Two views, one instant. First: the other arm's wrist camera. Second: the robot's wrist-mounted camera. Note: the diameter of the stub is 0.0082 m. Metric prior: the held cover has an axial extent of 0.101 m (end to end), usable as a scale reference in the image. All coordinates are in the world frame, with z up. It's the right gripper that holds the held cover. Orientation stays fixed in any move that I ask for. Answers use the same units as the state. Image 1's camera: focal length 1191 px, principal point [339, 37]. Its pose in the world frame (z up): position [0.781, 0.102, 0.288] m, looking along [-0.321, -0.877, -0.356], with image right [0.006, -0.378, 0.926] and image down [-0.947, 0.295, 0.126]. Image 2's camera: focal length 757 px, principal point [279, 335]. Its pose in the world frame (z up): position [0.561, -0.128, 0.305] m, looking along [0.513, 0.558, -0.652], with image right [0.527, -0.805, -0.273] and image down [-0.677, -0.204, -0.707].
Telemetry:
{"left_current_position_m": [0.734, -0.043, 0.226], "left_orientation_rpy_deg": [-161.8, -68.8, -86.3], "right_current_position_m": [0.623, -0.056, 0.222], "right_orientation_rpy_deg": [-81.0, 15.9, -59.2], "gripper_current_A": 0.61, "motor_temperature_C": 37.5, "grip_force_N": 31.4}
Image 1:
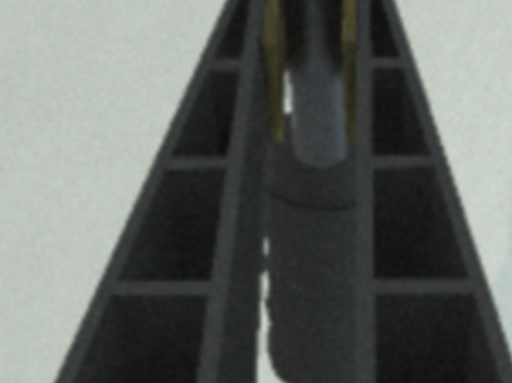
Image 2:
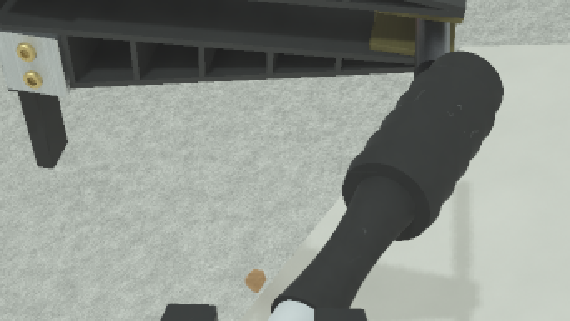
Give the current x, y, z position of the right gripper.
[0.623, -0.056, 0.222]
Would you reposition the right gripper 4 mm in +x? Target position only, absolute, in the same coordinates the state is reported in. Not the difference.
[0.627, -0.056, 0.222]
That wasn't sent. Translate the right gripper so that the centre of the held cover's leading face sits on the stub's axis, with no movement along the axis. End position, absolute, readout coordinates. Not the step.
[0.620, -0.050, 0.224]
